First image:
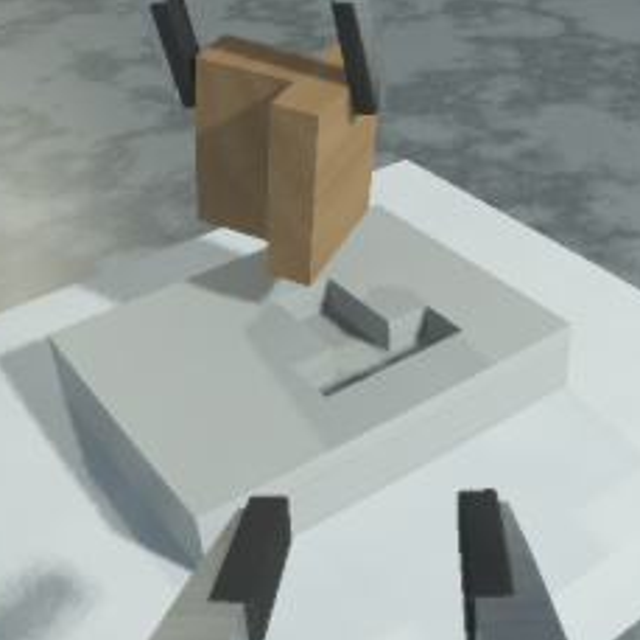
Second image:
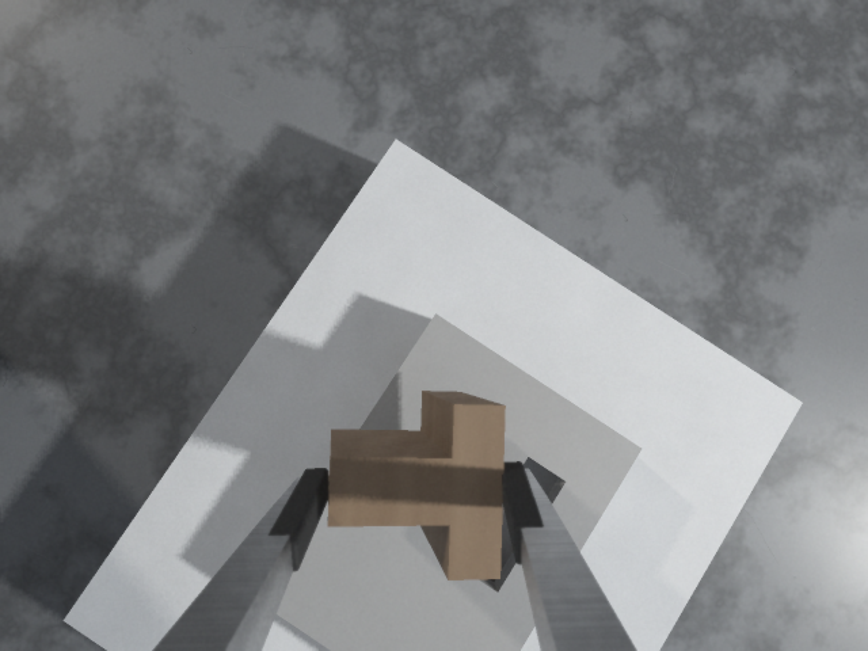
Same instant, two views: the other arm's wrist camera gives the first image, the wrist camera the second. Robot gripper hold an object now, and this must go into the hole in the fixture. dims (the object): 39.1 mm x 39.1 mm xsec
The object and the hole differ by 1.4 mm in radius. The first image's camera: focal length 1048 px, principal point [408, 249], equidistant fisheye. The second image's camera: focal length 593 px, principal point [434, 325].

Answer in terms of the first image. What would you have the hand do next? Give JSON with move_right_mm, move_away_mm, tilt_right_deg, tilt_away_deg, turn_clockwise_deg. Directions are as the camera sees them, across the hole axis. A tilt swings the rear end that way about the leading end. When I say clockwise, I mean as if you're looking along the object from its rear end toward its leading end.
{"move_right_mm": 17.0, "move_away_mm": -26.8, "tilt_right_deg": -6, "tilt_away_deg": 6, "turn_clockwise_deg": 31}
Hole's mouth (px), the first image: [346, 323]
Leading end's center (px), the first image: [274, 225]
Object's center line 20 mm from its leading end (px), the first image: [276, 161]
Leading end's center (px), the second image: [395, 454]
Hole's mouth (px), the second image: [478, 500]
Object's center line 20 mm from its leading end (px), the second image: [403, 467]
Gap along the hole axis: 15.1 mm
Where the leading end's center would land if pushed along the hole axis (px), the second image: [396, 449]
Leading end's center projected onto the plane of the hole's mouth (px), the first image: [278, 272]

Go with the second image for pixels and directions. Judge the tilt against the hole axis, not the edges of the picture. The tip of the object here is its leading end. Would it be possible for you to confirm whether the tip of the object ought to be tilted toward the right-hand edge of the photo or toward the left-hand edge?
It ought to be tilted toward the right-hand edge.

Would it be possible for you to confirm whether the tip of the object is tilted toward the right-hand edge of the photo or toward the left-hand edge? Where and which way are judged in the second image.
It is tilted toward the left-hand edge.
